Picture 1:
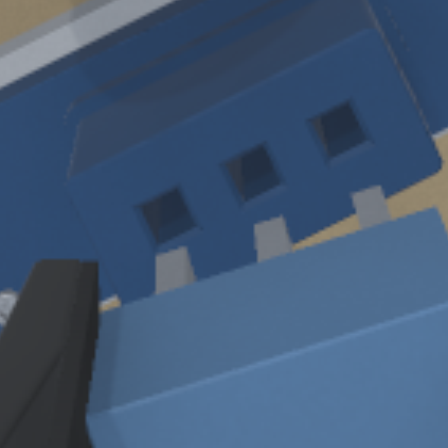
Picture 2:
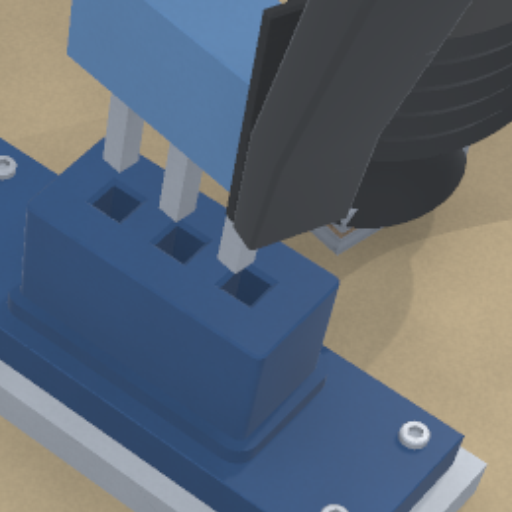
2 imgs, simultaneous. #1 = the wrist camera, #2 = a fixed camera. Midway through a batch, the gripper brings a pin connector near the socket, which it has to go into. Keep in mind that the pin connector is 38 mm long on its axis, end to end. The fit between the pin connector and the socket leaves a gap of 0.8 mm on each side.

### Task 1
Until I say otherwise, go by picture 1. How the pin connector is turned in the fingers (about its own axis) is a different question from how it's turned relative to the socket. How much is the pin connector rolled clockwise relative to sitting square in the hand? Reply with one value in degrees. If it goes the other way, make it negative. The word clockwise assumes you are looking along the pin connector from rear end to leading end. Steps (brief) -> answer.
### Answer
Across its leading end, its midline runs from (160, 270) to (384, 199)
Square in the fingers, that would run from (155, 239) to (389, 230)
So it's rolled about 15° counterclockwise
Final answer: -15
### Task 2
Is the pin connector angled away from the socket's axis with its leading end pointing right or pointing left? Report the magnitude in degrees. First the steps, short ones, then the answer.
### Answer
Leading end at (272, 235)
30 mm back along its center line: (292, 375)
If it were straight, that would be at (289, 377)
The difference has a component of 3.0 px right
At about 10.37 px/mm, that's 3.0 / 10.37 = 0.3 mm
Its rear end leans asin(0.3 / 30) = 1° that way, so its leading end points left
Final answer: 1° left
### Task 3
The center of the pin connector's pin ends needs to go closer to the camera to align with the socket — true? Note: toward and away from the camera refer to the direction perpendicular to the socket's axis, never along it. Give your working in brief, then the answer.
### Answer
Picture 1: leading end at (272, 235), socket at (254, 176)
Picture 2: leading end at (176, 208), socket at (180, 241)
Let g be the gap along the axis, d the offset away from picture 1's camera, and s the offset to the right in picture 1
s ≈ 1.5 mm
In picture 1 it looks 6.5 mm out along the axis: 0.38 g + 0.92 d - 0.01 s = 6.5
In picture 2 it looks 4.4 mm out along the axis: 0.67 g - 0.47 d - 0.58 s = 4.4
Solving: g = 10.0 mm, d = 3.0 mm
Final answer: yes
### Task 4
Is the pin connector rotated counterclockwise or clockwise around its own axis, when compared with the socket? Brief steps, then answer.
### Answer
Across its leading end, its midline runs from (160, 270) to (384, 199)
Matched to the socket, that would run from (167, 288) to (377, 181)
So it's rolled about 9° clockwise
Final answer: clockwise
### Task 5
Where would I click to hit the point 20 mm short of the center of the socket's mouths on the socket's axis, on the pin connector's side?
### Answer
(261, 251)
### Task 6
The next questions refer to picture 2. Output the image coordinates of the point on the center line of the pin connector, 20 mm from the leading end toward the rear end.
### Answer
(195, 107)
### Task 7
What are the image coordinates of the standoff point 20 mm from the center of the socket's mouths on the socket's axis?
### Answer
(197, 144)
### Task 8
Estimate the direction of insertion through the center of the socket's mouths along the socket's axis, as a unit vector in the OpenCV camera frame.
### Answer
[0.03, 0.54, 0.84]
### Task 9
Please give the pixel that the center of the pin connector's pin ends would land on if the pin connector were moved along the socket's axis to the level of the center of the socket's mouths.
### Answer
(169, 255)
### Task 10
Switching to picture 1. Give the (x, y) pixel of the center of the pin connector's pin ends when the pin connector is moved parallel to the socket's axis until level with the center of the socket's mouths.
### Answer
(268, 198)
